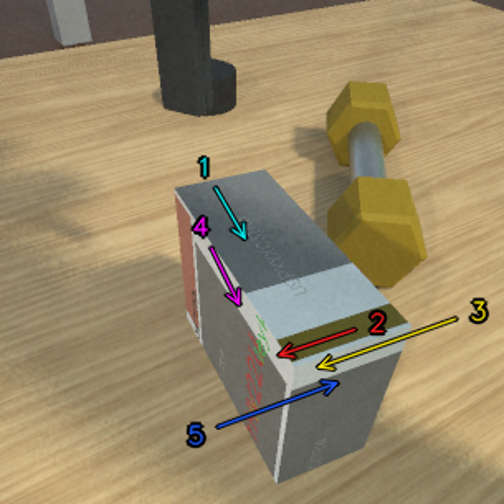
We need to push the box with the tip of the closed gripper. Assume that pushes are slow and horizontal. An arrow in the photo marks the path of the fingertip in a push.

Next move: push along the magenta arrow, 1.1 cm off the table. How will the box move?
It slides along with almost no turn.

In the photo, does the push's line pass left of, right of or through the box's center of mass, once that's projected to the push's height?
Through it

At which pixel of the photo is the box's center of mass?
(270, 320)

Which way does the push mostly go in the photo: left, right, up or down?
down

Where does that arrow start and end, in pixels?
From (211, 247) to (238, 303)
